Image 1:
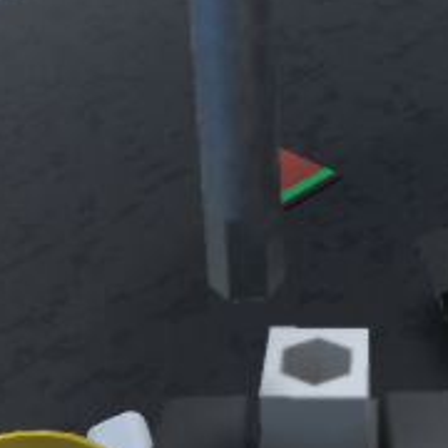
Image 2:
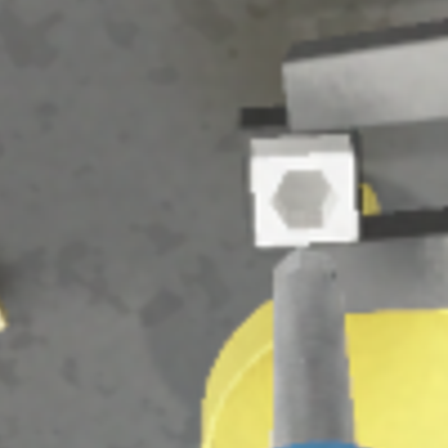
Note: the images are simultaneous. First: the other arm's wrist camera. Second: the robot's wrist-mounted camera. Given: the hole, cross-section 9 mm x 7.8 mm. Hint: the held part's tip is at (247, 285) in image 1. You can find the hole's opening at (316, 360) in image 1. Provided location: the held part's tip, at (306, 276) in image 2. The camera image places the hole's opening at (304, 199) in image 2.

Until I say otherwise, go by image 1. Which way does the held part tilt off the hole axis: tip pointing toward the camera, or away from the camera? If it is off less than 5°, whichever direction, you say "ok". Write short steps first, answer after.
Tip at (247, 285)
30 mm back along its center line: (232, 19)
If it were straight, that would be at (231, 20)
The difference has a component of 1.5 px away from the camera
At about 3.29 px/mm, that's 1.5 / 3.29 = 0.5 mm
Its tail end leans asin(0.5 / 30) = 1° that way, so its tip points toward the camera
Answer: ok

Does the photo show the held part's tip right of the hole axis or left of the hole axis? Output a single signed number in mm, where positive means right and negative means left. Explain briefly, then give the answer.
Tip at (247, 285), hole at (316, 360)
Gap along the axis ≈ 9.3 mm
Pushed straight in, it lands at (251, 357)
Its miss has a component of 64.4 px left
Scale that way ≈ 9.04 px/mm
Offset = 64.4 / 9.04 = 7.1 mm
Answer: -7.1

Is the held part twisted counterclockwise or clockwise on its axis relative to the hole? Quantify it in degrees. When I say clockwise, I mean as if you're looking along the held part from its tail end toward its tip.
20° clockwise

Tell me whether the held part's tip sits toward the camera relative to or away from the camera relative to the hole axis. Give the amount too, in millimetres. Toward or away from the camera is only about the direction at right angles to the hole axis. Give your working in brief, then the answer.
Image 1: tip at (247, 285), hole at (316, 360)
Image 2: tip at (306, 276), hole at (304, 199)
Let g be the gap along the axis, d the offset away from image 1's camera, and s the offset to the right in image 1
s ≈ -7.1 mm
In image 1 it looks 8.1 mm out along the axis: 0.81 g + 0.59 d + 0.02 s = 8.1
In image 2 it looks -0.9 mm across the axis (right is positive): -1.0 d - 0.05 s = -0.9
Solving: g = 9.3 mm, d = 1.3 mm
Answer: 1.3 mm away
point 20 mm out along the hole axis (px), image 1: (311, 200)
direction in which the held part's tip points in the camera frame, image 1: [0.02, 0.92, 0.39]
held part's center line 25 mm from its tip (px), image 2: (309, 342)
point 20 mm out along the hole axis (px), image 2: (309, 243)
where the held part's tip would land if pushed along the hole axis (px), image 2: (304, 255)
